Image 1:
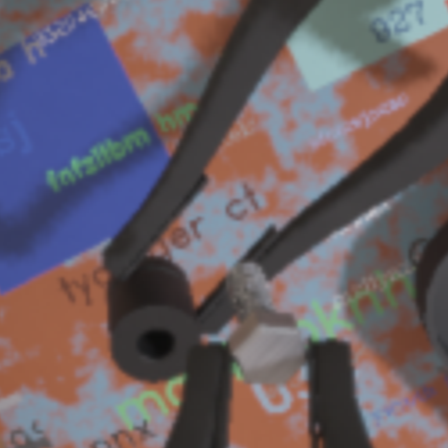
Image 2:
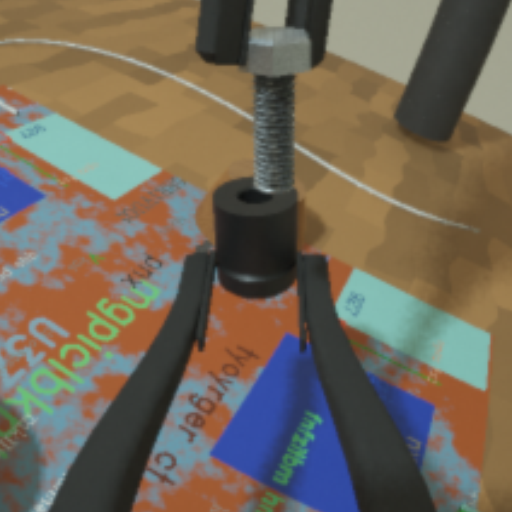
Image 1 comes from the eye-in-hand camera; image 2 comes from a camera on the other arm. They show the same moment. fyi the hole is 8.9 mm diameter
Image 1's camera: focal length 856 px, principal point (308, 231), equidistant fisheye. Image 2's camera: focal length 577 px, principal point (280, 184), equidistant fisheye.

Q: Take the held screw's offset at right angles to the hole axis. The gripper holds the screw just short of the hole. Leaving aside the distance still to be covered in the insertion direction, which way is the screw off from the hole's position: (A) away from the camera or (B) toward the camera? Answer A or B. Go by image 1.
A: B
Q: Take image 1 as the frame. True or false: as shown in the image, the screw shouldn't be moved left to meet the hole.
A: False
